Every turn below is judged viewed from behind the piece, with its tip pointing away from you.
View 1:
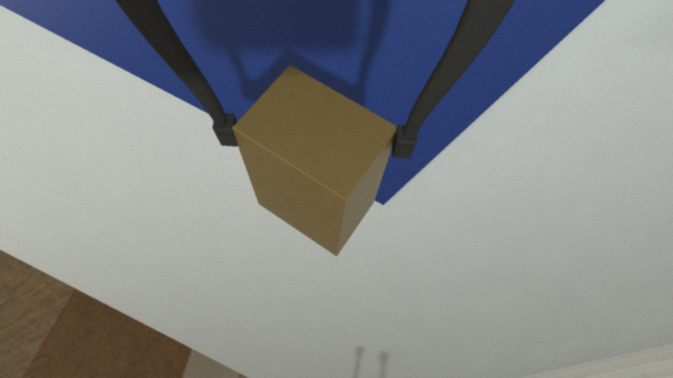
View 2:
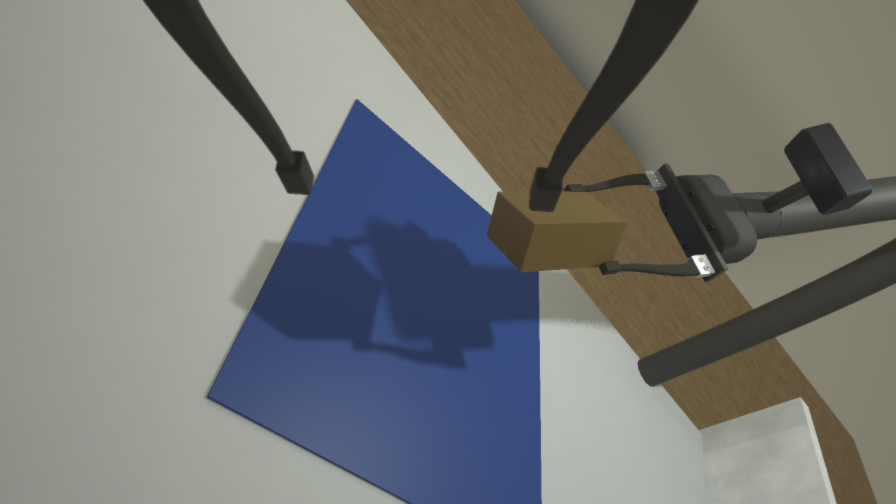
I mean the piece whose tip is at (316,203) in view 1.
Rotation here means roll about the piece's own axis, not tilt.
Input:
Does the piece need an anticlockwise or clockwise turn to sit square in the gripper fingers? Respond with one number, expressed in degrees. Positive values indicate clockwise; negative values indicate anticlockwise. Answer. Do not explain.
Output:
-30
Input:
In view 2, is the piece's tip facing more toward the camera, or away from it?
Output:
toward
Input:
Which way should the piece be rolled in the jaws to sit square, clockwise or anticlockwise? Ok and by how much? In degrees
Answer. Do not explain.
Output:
30° anticlockwise
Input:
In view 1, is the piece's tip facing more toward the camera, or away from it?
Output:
away
